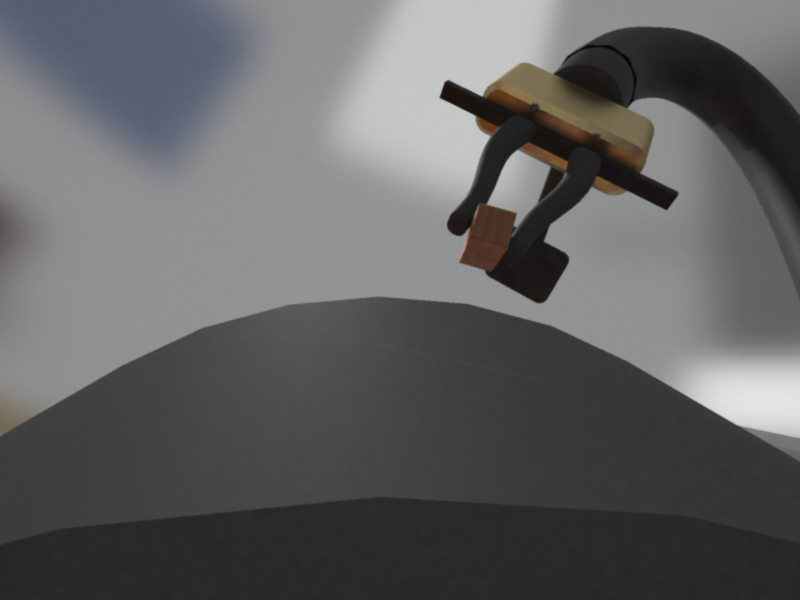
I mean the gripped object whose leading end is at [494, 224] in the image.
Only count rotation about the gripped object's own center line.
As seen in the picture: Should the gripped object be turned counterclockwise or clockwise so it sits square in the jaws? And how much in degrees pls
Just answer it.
Clockwise, 14°

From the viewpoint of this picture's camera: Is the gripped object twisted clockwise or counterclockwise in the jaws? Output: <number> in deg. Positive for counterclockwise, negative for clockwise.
14

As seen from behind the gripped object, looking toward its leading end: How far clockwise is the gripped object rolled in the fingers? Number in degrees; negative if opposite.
14

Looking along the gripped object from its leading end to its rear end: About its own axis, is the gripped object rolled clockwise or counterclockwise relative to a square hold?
Counterclockwise
